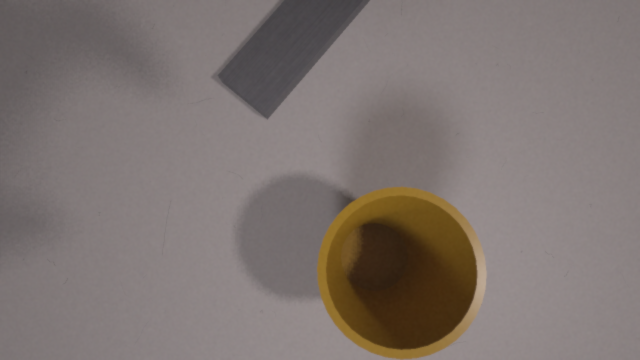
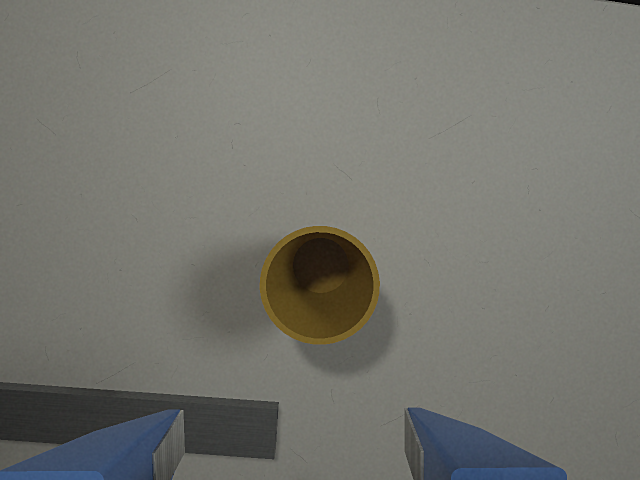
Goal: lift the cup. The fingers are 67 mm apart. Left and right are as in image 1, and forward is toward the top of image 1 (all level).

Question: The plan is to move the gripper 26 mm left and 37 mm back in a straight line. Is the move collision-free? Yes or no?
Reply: Yes
